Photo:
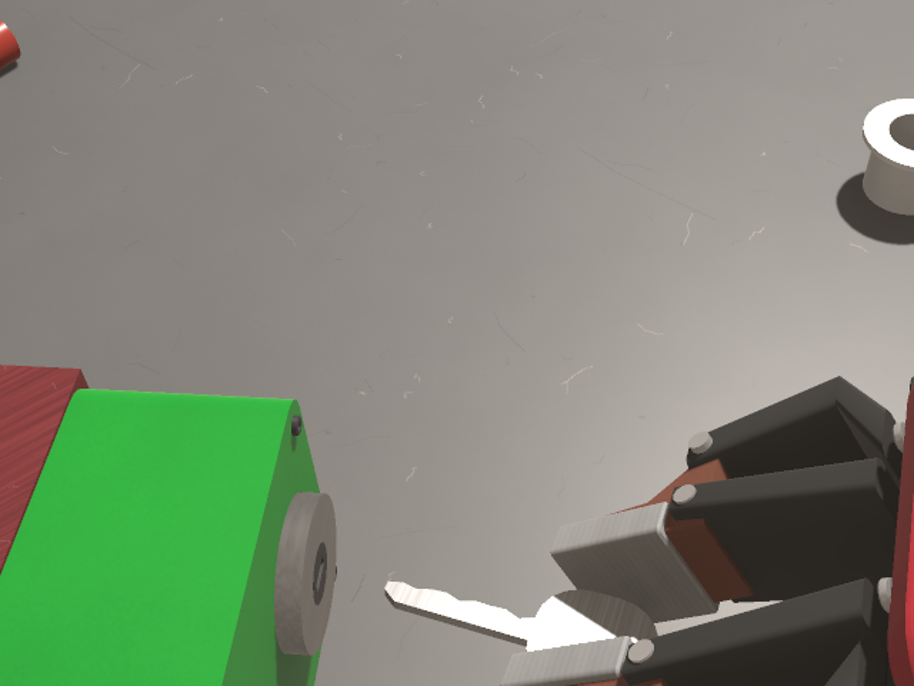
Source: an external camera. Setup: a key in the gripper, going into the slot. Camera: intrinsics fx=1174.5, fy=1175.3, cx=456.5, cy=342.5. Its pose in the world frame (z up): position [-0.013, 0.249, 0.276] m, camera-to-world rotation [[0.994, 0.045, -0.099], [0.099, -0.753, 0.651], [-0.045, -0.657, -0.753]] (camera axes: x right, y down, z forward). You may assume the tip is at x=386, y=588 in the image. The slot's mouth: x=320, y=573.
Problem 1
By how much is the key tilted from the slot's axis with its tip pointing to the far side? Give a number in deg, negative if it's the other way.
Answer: 7
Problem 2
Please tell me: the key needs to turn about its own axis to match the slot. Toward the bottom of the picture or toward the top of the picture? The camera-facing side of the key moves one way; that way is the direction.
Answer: Down
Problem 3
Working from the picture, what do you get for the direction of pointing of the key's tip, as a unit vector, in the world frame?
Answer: [-0.97, 0.23, -0.01]
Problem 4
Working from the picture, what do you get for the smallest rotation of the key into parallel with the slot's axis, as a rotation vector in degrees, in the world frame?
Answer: [0, 0, 14]
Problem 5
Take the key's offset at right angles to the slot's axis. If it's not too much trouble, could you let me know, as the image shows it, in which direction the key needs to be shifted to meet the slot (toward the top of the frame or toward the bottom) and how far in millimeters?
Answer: Toward the top of the frame, 2.0 mm
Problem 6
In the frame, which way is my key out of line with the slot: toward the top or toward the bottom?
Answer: bottom
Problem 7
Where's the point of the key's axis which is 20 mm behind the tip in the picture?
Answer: x=480, y=615
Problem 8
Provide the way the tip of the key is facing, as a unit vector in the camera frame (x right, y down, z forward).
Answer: [-0.94, -0.22, 0.25]
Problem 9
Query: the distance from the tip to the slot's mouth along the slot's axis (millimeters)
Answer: 12.9 mm
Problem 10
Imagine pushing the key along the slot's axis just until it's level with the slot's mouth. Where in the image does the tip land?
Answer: x=323, y=584
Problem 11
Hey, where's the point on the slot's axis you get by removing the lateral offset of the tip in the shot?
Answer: x=384, y=577
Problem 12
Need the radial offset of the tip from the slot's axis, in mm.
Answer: 4.6 mm
